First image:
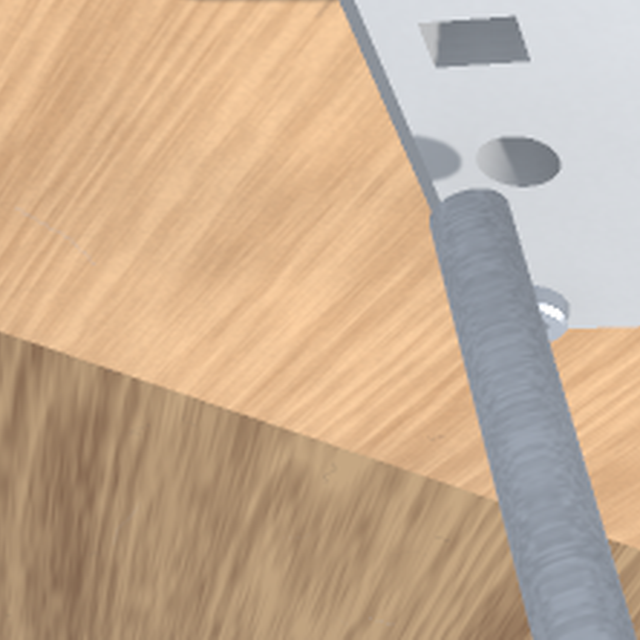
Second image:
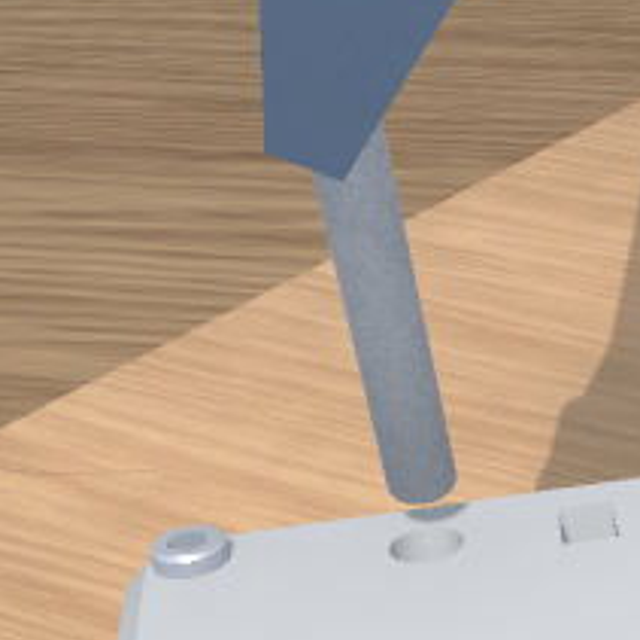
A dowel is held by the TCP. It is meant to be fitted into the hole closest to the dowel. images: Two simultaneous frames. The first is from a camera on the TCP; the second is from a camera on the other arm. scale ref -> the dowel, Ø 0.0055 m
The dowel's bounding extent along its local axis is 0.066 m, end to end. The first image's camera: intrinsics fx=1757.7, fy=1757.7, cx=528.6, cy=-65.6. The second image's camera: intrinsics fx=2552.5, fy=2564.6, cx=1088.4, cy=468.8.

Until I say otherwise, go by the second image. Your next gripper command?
Tilt the dowel's back end 2° right and 19° farther from the camera, pivoting on its tip. Shift the dowel 2.9 mm closer to the camera. Then guide it straight in.
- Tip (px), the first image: [469, 214]
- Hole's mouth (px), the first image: [518, 162]
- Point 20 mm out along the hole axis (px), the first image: [487, 431]
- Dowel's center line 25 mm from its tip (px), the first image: [563, 561]
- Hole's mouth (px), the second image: [426, 544]
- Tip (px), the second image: [421, 479]
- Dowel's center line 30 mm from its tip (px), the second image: [357, 191]
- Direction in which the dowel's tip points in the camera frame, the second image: [-0.03, 0.69, 0.72]
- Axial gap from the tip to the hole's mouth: 4.4 mm
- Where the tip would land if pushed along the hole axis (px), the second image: [429, 527]
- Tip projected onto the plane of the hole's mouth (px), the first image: [476, 161]
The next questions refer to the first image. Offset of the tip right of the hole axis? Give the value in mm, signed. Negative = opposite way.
-2.8
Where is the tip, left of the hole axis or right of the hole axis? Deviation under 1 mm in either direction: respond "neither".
Left
